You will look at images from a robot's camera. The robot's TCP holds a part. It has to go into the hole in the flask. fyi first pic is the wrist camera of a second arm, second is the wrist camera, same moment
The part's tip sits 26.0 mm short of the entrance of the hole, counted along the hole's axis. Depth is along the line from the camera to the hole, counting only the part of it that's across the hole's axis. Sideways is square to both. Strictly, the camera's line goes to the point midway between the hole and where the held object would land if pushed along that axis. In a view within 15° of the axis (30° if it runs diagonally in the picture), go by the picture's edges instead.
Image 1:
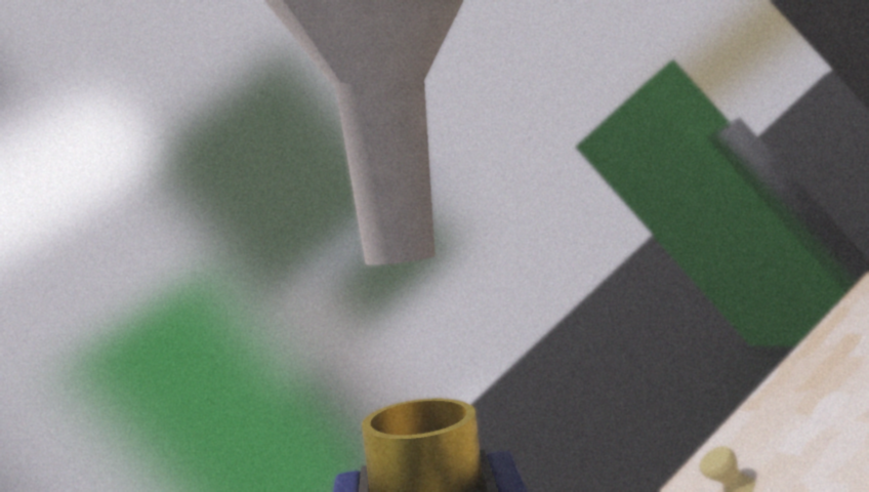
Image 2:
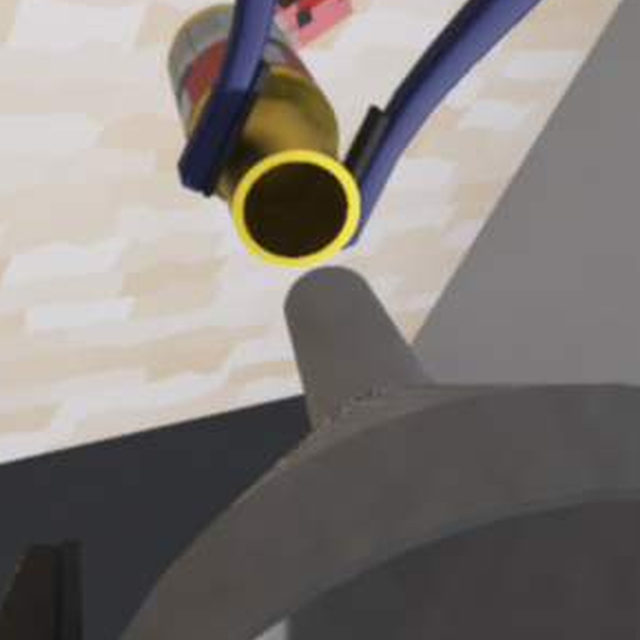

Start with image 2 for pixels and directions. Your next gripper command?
Move the part 1.2 mm to the right and 1.1 mm nearer to the camera. Then slide it straight in.
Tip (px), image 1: [400, 260]
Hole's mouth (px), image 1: [418, 416]
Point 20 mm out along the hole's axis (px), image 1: [404, 296]
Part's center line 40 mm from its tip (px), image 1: [372, 14]
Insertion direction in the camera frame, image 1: [0.11, 0.99, 0.06]
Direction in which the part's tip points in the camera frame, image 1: [0.11, 0.99, 0.06]
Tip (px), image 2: [329, 306]
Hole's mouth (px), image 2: [295, 210]
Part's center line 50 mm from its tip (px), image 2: [457, 599]
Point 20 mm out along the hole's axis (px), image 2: [324, 273]
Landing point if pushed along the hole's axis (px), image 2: [291, 219]
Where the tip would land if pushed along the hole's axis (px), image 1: [417, 413]
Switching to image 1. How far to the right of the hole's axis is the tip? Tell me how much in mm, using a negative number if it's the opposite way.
0.0
